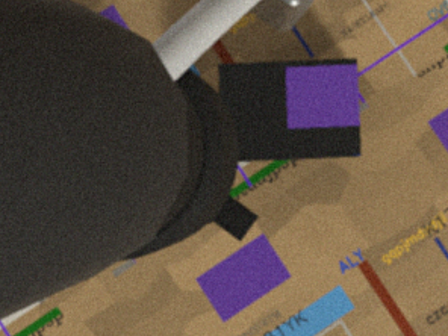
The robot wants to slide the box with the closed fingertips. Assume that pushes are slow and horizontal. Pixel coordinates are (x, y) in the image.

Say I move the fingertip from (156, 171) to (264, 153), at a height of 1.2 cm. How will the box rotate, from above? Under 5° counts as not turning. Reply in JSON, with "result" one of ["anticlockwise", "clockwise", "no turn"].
{"result": "anticlockwise"}
